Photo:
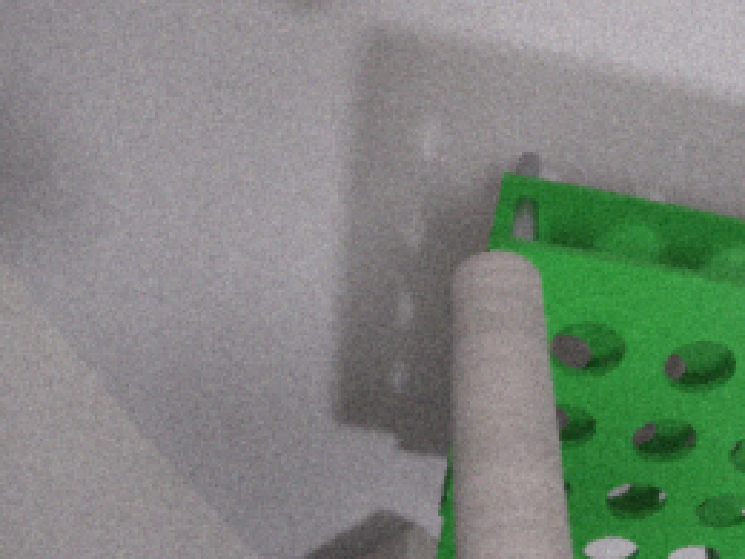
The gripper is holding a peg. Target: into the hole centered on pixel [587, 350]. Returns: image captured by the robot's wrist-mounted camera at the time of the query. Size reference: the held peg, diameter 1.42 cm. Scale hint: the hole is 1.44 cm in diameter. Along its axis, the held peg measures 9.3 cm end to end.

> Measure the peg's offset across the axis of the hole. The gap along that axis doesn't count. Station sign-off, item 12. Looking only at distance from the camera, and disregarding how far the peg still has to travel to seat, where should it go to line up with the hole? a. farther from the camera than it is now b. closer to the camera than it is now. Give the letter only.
a

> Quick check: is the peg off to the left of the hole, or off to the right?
It's off to the left.

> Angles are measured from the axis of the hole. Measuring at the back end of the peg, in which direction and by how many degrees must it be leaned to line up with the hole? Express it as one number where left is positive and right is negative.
+5°

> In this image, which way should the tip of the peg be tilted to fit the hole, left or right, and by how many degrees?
Right, 5 degrees

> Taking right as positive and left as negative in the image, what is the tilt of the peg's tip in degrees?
-5°

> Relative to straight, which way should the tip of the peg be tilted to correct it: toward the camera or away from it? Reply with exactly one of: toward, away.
away

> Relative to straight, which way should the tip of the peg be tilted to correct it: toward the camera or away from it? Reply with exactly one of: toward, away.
away

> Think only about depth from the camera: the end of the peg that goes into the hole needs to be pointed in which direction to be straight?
Away from the camera
